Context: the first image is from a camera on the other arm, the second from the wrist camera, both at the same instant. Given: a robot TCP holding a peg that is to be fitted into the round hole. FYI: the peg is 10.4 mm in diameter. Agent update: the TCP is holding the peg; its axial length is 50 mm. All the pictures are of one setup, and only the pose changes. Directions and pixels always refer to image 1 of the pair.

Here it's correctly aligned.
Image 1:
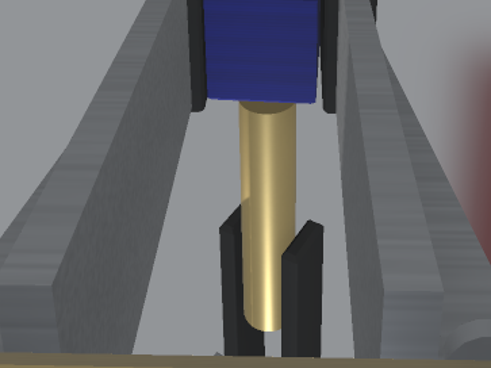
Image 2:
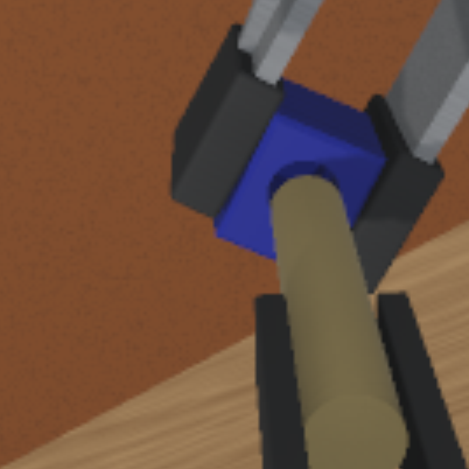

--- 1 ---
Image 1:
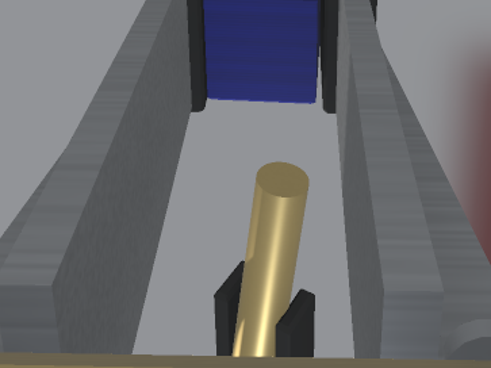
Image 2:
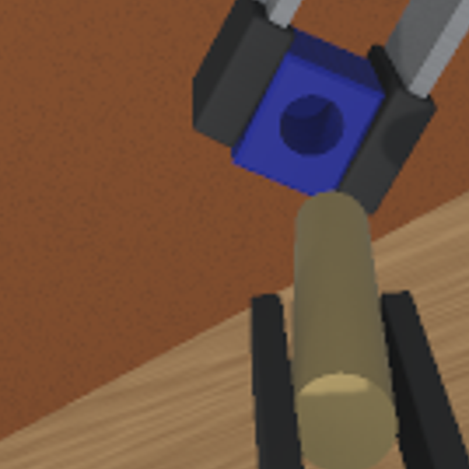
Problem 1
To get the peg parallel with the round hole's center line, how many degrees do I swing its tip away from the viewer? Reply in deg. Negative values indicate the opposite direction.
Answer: -1.7
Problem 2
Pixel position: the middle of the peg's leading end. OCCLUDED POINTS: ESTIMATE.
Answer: (282, 179)

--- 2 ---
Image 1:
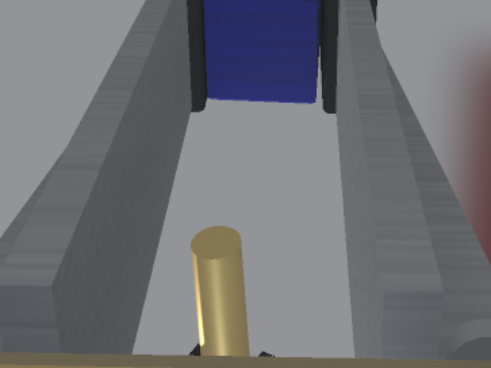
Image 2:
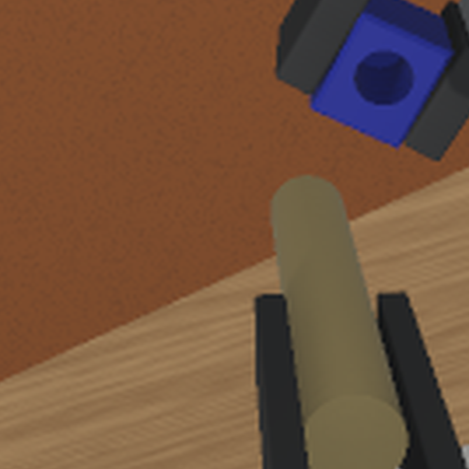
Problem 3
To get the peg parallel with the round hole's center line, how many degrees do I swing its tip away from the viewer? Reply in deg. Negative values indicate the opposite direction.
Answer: -7.0
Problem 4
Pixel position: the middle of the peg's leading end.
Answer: (215, 242)
